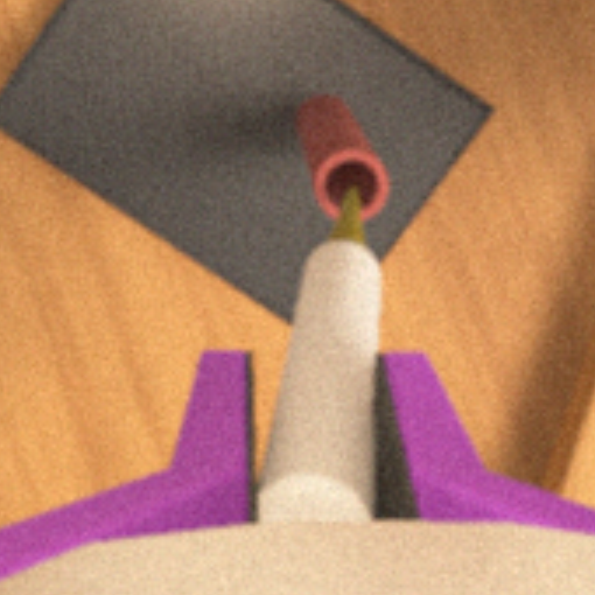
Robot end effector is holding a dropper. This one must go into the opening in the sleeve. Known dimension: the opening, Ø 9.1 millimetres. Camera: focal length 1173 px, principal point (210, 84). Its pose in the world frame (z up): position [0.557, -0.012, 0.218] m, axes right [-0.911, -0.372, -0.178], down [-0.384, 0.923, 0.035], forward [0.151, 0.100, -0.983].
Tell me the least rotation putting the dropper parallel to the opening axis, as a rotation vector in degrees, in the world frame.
[4, -7, 1]
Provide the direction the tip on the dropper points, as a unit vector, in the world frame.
[0.07, -0.11, -0.99]
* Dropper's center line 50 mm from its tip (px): (340, 293)
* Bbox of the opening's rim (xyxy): [323, 159, 379, 213]
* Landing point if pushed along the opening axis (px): (352, 190)
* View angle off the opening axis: 15°
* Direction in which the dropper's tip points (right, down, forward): [0.15, -0.16, 0.98]
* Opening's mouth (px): (351, 186)
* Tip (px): (352, 191)
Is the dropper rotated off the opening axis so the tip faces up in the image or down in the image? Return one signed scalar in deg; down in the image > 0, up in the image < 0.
-1
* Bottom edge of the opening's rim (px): (351, 213)
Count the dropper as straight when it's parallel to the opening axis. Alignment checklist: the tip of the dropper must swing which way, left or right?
left
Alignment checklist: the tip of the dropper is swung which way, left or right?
right
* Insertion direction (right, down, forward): [0.02, -0.15, 0.99]
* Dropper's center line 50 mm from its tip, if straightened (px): (394, 288)
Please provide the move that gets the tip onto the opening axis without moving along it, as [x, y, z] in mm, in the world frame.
[0.4, -0.6, 0.1]
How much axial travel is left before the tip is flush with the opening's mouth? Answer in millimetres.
Hard to tell from nearly end-on: roughly 0 to 5 mm. A look from the side would settle it.
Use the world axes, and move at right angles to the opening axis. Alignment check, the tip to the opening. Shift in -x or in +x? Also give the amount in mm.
+x, 0.4 mm
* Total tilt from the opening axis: 8°
